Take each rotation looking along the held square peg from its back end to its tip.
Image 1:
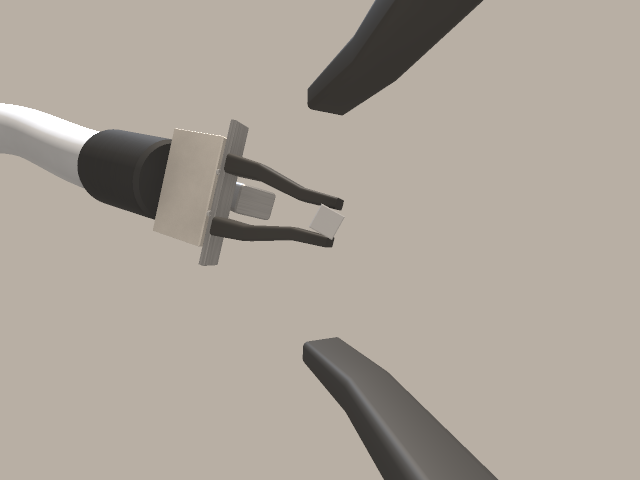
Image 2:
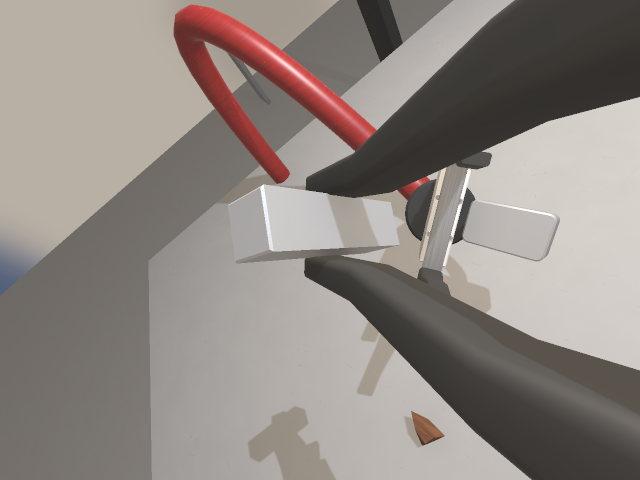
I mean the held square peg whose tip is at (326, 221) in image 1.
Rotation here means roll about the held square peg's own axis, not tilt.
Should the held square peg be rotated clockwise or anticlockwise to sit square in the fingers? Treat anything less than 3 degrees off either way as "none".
Clockwise

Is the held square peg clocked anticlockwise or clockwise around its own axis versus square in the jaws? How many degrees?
15 degrees anticlockwise
